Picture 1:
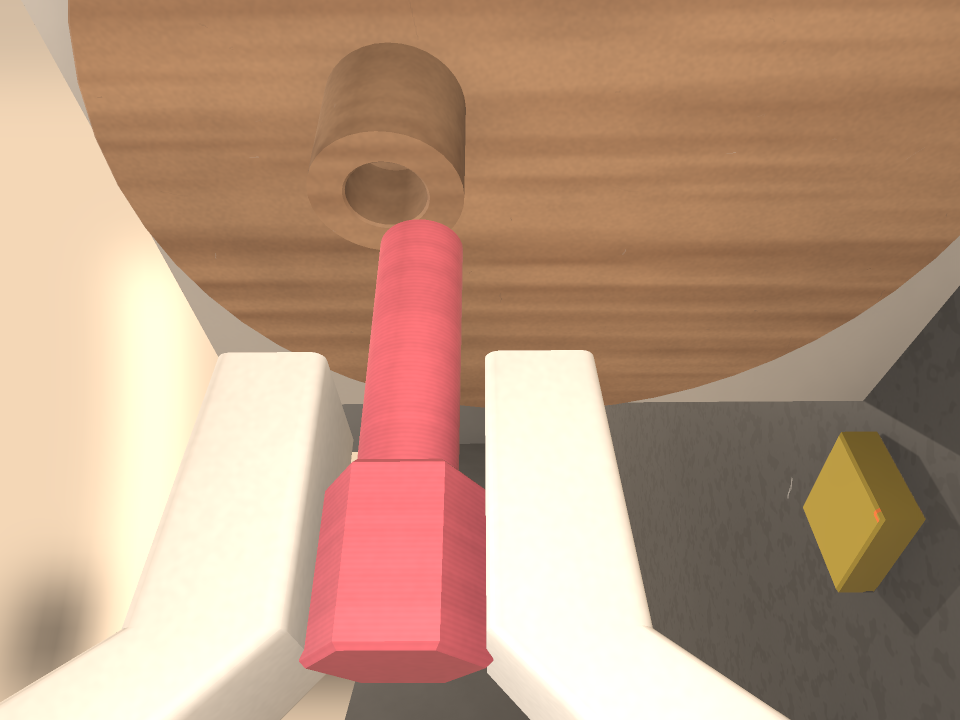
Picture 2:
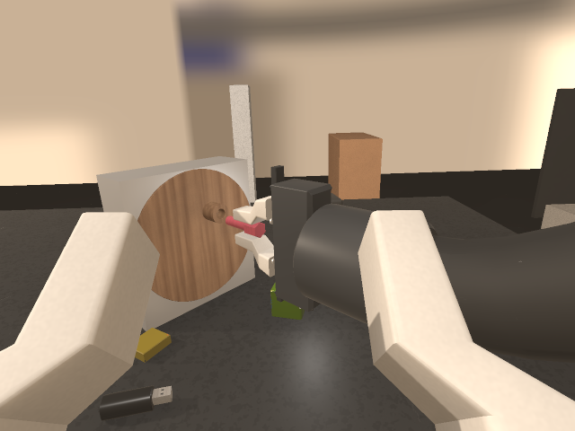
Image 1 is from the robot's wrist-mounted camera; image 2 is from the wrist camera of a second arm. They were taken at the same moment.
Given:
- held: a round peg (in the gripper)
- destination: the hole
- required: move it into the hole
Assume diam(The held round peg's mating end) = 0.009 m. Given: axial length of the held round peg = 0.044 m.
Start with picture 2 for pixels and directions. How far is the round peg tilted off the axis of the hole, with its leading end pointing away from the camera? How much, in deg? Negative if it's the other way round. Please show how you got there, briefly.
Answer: Leading end at (228, 220)
30 mm back along its center line: (249, 226)
If it were straight, that would be at (249, 226)
The difference has a component of 0.1 px closer to the camera
At about 0.81 px/mm, that's 0.1 / 0.81 = 0.1 mm
Its rear end leans asin(0.1 / 30) = 0° that way
So: 0

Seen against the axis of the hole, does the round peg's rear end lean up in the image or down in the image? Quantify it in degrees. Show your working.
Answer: Leading end at (228, 220)
30 mm back along its center line: (249, 226)
If it were straight, that would be at (249, 226)
The difference has a component of 0.0 px down in the image
At about 1.12 px/mm, that's 0.0 / 1.12 = 0.0 mm
Its rear end leans asin(0.0 / 30) = 0° that way
So: 0°

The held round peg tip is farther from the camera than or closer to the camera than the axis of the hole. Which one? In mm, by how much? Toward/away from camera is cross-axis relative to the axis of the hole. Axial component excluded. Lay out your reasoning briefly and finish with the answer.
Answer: Picture 2: leading end at (228, 220), hole at (220, 213)
Picture 1: leading end at (422, 242), hole at (386, 196)
Let g be the gap along the axis, d the offset away from picture 2's camera, and s the offset downward in picture 2
s ≈ 3.6 mm
In picture 2 it looks 8.5 mm out along the axis: 0.63 g + 0.78 d - 0.01 s = 8.5
In picture 1 it looks 4.4 mm out along the axis: 0.68 g - 0.7 d + 0.21 s = 4.4
Solving: g = 9.1 mm, d = 3.6 mm
So: 3.6 mm farther

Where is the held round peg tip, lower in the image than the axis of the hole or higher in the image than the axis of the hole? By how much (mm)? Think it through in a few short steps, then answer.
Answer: Leading end at (228, 220), hole at (220, 213)
Gap along the axis ≈ 9.1 mm
Pushed straight in, it lands at (222, 218)
Its miss has a component of 3.7 px down in the image
Scale that way ≈ 1.04 px/mm
Offset = 3.7 / 1.04 = 3.6 mm
So: 3.6 mm lower
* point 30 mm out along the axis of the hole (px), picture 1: (362, 413)
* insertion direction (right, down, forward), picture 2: [-0.74, -0.19, 0.65]
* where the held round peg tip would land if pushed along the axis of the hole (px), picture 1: (425, 186)

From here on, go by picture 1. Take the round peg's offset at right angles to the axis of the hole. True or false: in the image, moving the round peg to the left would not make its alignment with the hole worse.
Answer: True
